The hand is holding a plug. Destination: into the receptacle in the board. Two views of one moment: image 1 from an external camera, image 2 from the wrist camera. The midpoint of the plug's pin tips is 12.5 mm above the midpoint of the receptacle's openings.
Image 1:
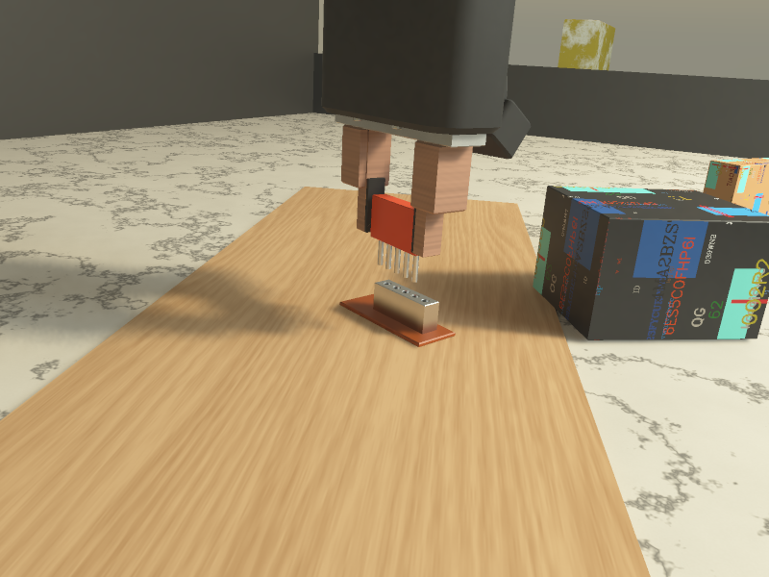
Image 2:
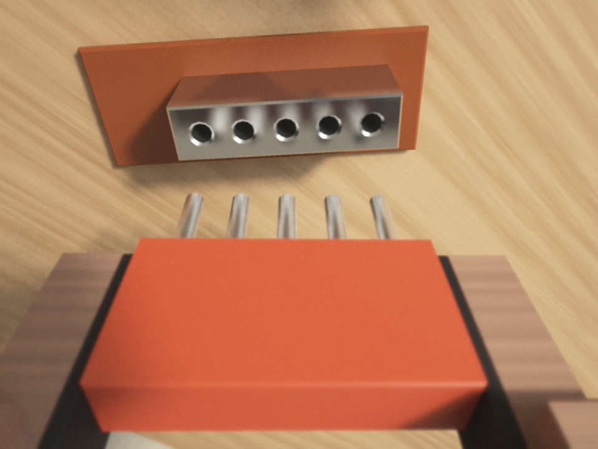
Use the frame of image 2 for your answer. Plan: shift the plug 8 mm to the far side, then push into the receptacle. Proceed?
Not yet. That move goes the wrong way. Turn the plug 4° counterclockwise, as seen from its rear end. Move the plug 8 mm to the near side. Then push it straight in.
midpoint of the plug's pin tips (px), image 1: (396, 272)
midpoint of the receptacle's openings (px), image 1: (405, 291)
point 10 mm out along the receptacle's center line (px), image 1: (407, 274)
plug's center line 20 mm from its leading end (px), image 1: (398, 237)
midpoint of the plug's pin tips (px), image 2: (287, 201)
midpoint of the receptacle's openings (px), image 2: (286, 129)
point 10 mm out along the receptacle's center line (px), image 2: (285, 155)
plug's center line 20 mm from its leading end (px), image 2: (286, 281)
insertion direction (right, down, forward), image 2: [-0.02, -0.60, 0.80]
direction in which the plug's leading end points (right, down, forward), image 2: [-0.02, -0.60, 0.80]
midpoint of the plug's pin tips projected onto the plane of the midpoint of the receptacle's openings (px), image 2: (287, 165)
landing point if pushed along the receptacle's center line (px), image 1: (395, 294)
